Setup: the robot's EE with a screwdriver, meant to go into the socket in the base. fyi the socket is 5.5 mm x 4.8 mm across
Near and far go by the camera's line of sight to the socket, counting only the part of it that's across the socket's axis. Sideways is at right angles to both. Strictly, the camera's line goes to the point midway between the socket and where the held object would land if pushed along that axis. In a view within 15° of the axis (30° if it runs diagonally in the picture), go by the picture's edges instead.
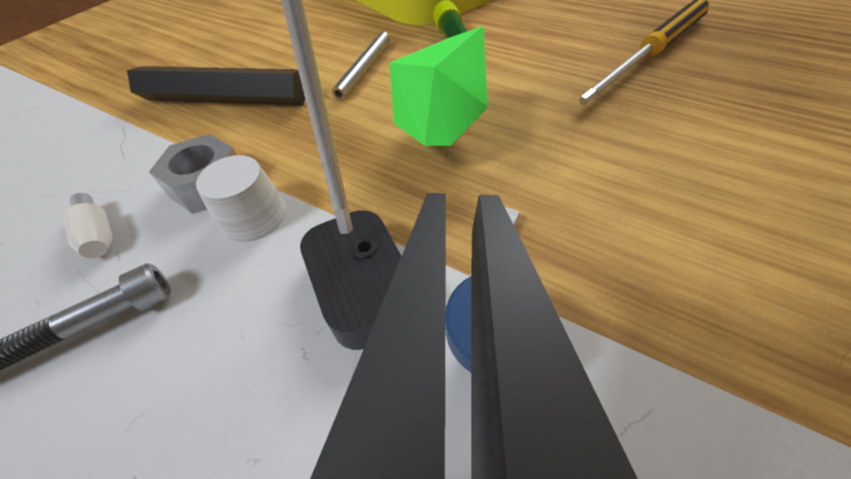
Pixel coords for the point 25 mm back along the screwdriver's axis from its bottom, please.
(330, 164)

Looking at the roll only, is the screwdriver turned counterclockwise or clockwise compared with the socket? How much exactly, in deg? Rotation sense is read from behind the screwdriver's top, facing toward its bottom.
2.4° counterclockwise

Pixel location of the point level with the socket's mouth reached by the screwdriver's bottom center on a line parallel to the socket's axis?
(350, 243)

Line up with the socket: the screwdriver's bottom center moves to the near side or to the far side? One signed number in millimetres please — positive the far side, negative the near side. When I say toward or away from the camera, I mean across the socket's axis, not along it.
-3.2

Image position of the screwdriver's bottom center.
(346, 230)

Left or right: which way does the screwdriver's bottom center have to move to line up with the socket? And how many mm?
4.5 mm right

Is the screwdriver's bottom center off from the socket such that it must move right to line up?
yes

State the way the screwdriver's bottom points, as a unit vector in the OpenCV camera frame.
[0.08, 0.82, 0.57]

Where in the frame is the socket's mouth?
(364, 246)

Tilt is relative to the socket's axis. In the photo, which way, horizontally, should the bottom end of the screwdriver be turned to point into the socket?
Right

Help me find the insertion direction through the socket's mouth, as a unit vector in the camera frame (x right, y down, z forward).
[0.05, 0.61, 0.79]

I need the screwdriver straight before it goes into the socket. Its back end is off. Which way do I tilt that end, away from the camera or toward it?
Toward the camera.
